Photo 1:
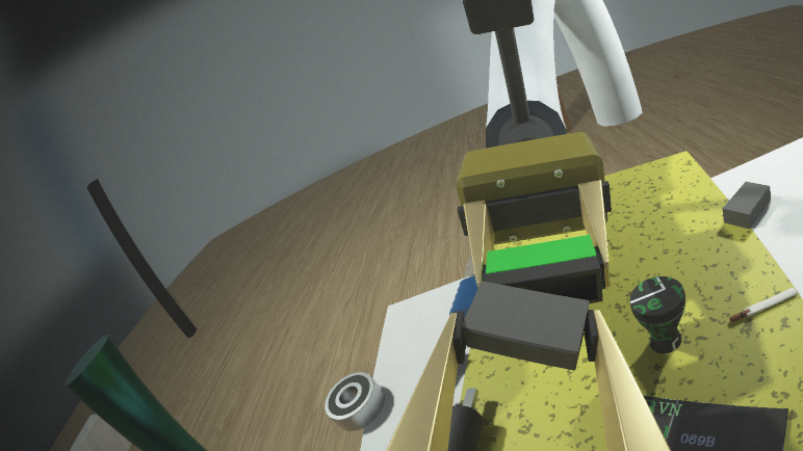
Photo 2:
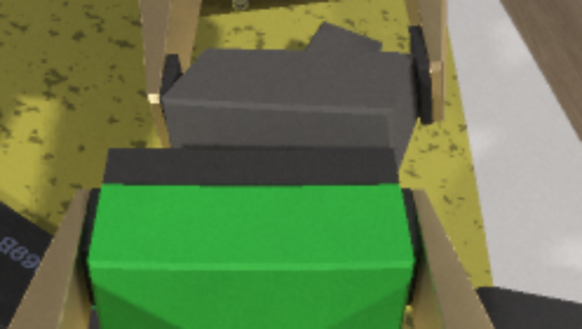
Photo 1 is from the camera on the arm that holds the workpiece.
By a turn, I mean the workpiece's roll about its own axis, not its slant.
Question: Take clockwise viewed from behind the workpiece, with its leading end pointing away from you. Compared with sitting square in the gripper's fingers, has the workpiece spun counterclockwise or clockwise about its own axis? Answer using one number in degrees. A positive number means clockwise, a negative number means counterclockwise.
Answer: -2
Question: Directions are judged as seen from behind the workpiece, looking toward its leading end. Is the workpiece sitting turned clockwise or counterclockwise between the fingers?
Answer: counterclockwise
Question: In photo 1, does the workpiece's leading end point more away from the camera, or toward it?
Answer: away
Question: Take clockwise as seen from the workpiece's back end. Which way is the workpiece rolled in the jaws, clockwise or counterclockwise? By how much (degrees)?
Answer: 2° counterclockwise
